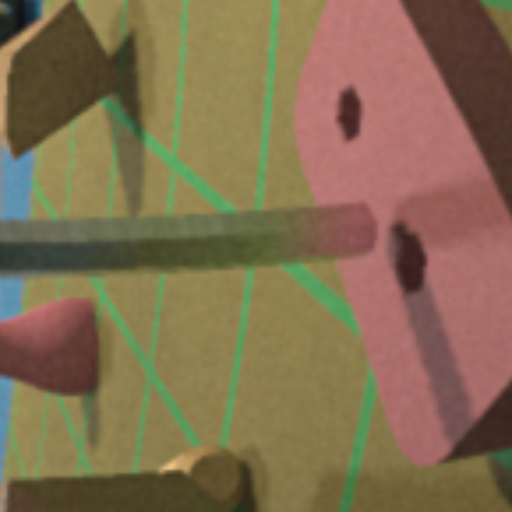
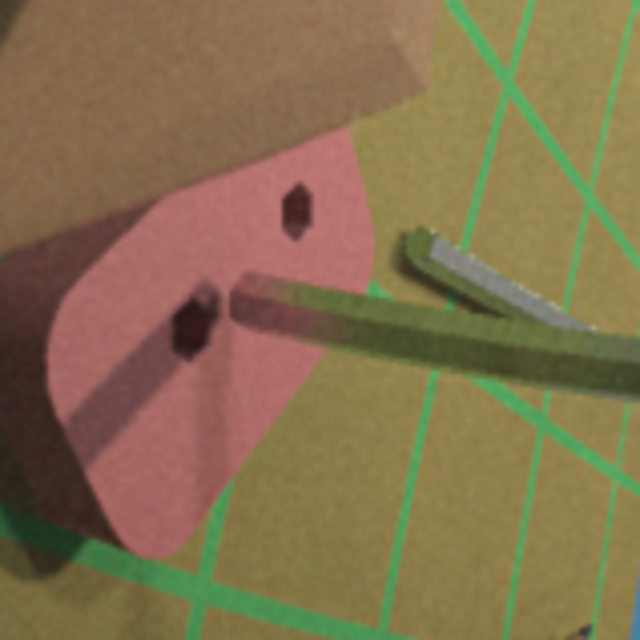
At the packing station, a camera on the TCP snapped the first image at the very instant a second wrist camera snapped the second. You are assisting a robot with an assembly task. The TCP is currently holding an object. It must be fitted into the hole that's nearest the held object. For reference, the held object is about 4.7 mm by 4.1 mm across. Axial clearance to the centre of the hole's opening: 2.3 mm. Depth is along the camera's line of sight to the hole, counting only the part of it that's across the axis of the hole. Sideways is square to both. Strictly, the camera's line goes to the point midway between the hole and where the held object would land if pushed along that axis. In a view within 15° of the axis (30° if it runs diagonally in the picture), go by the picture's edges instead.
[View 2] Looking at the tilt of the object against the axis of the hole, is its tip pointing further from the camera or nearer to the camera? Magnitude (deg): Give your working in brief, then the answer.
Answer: If it were straight, the object would be seen about 55° from end-on
It's seen about 55° from end-on
Its rear end leans 55 - 55 = 0°
So: 0°
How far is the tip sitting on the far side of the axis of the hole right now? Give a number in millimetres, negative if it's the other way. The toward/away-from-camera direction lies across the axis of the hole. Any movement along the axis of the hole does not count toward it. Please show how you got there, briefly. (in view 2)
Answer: View 2: tip at [243, 299], hole at [192, 331]
View 1: tip at [366, 229], hole at [410, 264]
Let g be the gap along the axis, d the offset away from view 2's camera, and s the offset downward in view 2
s ≈ -3.3 mm
In view 2 it looks 3.5 mm out along the axis: 0.8 g + 0.6 d + 0.01 s = 3.5
In view 1 it looks -3.2 mm across the axis (down is positive): -0.99 d + 0.16 s = -3.2
Solving: g = 2.4 mm, d = 2.7 mm
So: 2.7
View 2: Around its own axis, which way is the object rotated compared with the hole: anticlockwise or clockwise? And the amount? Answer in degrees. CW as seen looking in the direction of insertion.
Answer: 5° anticlockwise
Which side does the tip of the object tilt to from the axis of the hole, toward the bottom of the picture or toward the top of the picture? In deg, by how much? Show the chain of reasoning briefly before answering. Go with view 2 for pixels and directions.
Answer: Tip at [243, 299]
20 mm back along its center line: [474, 345]
If it were straight, that would be at [474, 345]
The difference has a component of 0.0 px toward the bottom of the picture
At about 14.11 px/mm, that's 0.0 / 14.11 = 0.0 mm
Its rear end leans asin(0.0 / 20) = 0° that way
So: 0°
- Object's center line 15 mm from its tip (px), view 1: [189, 243]
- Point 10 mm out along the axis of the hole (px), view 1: [294, 277]
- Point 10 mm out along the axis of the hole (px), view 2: [300, 358]
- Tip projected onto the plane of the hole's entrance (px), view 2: [219, 294]
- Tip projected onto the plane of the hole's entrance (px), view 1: [391, 226]
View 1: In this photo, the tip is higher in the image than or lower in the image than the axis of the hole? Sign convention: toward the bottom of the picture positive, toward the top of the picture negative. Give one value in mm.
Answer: -3.2
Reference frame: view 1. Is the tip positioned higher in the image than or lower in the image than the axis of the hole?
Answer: Higher
